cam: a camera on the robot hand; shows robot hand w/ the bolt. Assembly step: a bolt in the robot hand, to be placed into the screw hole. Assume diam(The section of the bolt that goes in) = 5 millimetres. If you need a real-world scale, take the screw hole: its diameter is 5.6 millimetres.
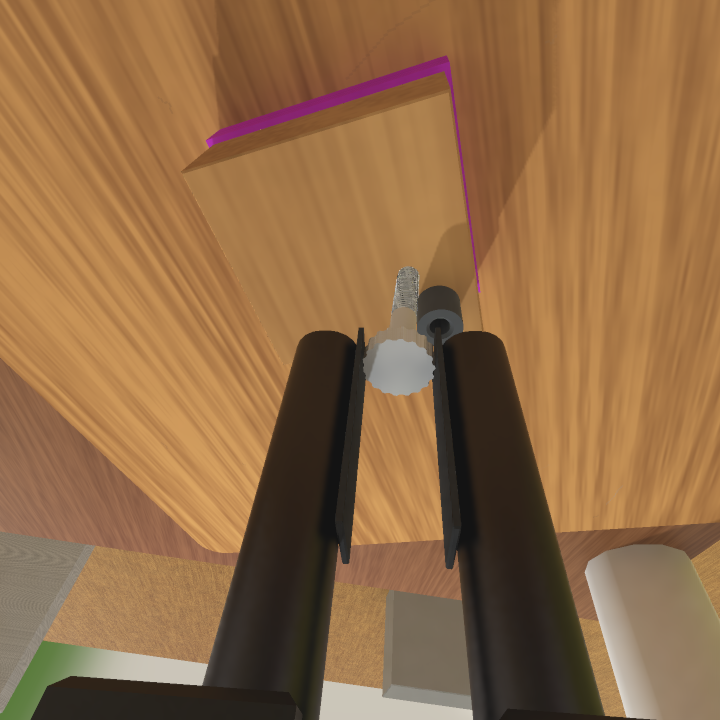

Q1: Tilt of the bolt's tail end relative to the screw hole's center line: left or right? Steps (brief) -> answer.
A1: Leading end at [408, 275]
30 mm back along its center line: [399, 358]
If it were straight, that would be at [407, 365]
The difference has a component of 7.8 px left
At about 5.94 px/mm, that's 7.8 / 5.94 = 1.3 mm
Its tail end leans asin(1.3 / 30) = 2° that way, so its leading end points right
=> Left

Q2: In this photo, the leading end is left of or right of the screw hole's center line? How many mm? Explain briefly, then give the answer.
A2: Leading end at [408, 275], screw hole at [440, 328]
Gap along the axis ≈ 11.2 mm
Pushed straight in, it lands at [408, 252]
Its miss has a component of 27.8 px left
Scale that way ≈ 3.94 px/mm
Offset = 27.8 / 3.94 = 7.1 mm
=> Left, 7.1 mm

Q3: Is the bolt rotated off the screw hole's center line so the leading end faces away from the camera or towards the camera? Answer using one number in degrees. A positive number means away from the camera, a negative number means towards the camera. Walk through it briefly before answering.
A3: If it were straight, the bolt would be seen about 30° from end-on
It's seen about 27° from end-on
Its tail end leans 30 - 27 = 3° towards the camera, so its leading end points away from the camera
=> 3

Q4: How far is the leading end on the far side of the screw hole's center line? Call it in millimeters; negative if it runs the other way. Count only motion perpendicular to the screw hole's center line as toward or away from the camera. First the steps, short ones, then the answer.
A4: Leading end at [408, 275], screw hole at [440, 328]
Gap along the axis ≈ 11.2 mm
Pushed straight in, it lands at [408, 252]
Its miss has a component of 78.1 px towards the camera
Scale that way ≈ 3.34 px/mm
Offset = 78.1 / 3.34 = 23.4 mm
=> -23.4
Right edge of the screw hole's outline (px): [450, 328]
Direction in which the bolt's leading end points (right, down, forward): [0.14, -0.62, 0.78]
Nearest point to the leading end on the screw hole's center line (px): [442, 355]
